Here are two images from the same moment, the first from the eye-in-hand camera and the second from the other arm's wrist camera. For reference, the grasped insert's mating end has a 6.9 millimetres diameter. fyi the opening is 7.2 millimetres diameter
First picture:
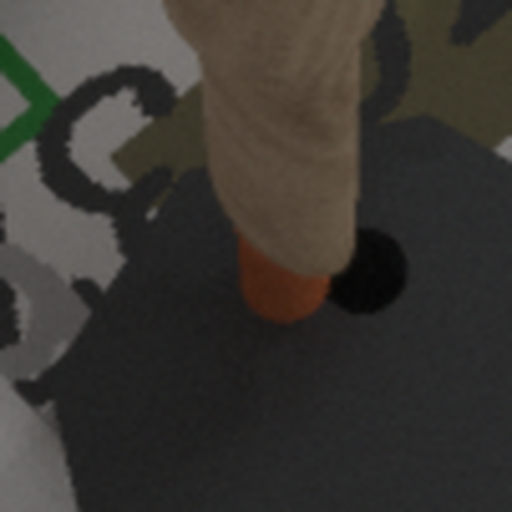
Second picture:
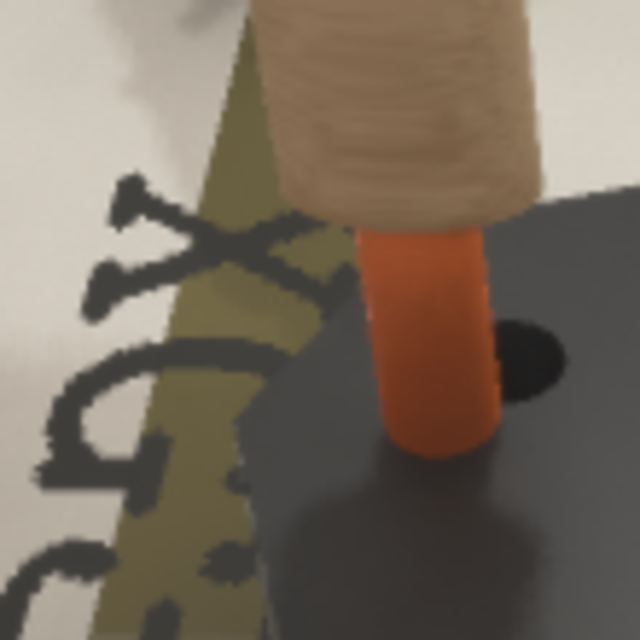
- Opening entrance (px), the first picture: [362, 270]
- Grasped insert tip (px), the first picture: [284, 282]
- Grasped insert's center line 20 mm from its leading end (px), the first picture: [280, 178]
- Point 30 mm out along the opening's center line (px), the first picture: [356, 139]
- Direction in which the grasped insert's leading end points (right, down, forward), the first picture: [0.00, 0.25, 0.97]
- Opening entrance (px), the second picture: [506, 361]
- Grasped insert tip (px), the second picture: [443, 418]
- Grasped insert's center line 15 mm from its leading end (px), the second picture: [415, 213]
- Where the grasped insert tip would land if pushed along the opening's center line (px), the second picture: [443, 424]
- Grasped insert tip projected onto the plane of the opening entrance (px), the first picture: [284, 284]
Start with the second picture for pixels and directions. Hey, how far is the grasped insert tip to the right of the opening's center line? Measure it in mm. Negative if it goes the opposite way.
-4.0
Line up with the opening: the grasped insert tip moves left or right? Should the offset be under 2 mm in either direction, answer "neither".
Right
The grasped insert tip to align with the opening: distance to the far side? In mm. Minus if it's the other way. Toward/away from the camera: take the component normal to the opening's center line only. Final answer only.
4.9
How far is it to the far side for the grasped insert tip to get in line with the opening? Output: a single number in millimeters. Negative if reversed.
4.9
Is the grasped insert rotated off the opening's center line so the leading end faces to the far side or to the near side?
Near side
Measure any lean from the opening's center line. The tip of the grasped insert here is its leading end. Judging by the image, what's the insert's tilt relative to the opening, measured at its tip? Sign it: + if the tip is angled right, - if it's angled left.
2°
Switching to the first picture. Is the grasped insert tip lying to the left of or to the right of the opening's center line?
Left
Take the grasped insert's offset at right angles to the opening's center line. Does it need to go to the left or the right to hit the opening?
right
